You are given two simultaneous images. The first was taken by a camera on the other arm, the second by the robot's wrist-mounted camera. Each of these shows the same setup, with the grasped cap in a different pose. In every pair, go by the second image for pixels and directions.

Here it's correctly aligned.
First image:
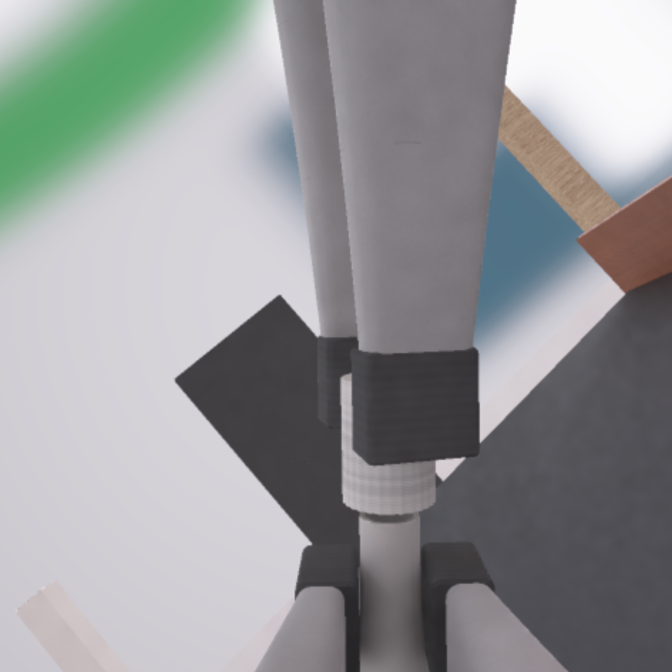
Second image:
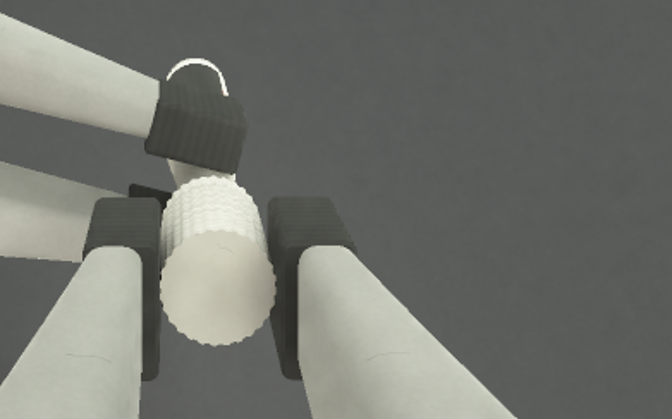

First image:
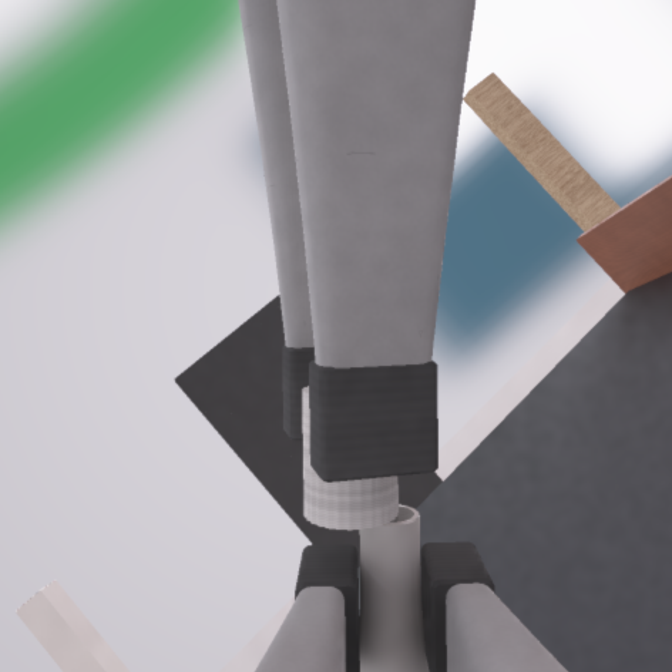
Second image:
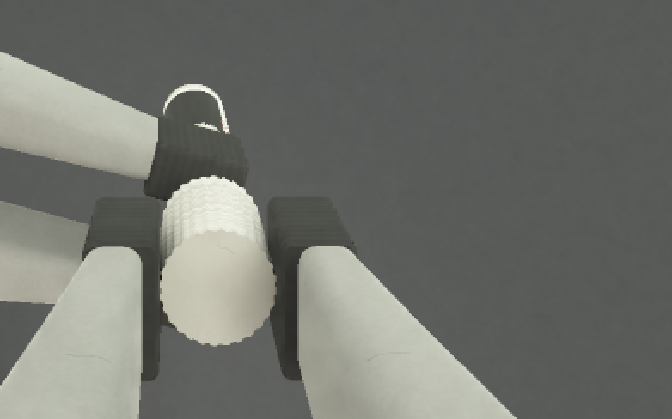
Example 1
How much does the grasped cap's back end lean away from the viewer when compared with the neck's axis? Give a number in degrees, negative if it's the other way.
0
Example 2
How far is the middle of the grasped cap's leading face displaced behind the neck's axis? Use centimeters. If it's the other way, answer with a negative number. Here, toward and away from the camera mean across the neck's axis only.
-0.70
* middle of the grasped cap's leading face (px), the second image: [210, 225]
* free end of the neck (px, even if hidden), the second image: [210, 264]
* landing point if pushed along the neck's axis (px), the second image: [210, 222]
